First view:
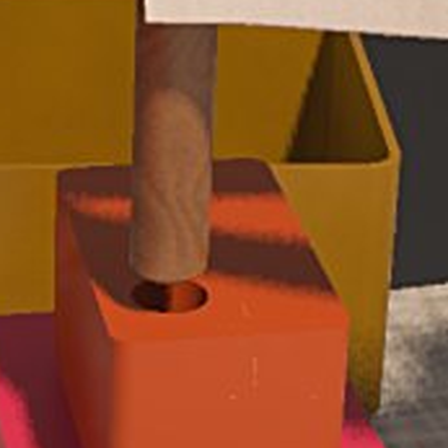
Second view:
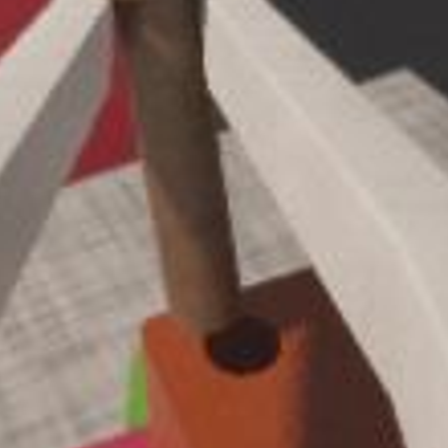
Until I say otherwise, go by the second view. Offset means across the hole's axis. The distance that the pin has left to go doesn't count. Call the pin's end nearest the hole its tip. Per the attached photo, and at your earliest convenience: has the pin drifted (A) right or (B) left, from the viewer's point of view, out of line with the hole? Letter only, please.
B

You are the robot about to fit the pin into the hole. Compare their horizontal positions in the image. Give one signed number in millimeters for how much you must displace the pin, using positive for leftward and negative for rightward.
-6 mm

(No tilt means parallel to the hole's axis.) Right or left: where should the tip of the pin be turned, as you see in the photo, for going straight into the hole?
left

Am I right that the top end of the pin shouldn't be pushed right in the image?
No
